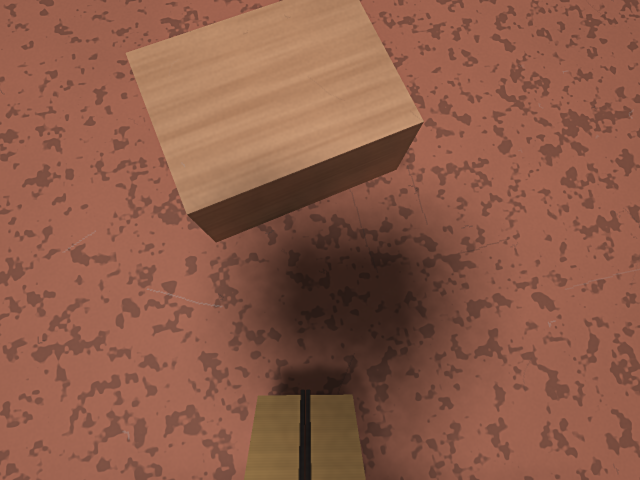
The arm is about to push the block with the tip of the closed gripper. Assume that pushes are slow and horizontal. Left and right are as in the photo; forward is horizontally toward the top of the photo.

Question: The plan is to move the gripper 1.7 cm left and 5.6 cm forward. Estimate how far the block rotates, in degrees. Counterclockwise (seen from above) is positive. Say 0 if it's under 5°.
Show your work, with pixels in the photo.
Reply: The push goes from (305, 426) to (232, 166).
In the photo, it goes mostly up.
The center of mass is at (277, 118).
The push's line passes left of the center of mass.
Pushing up, left of the center of mass, turns it clockwise.
Answer: -29
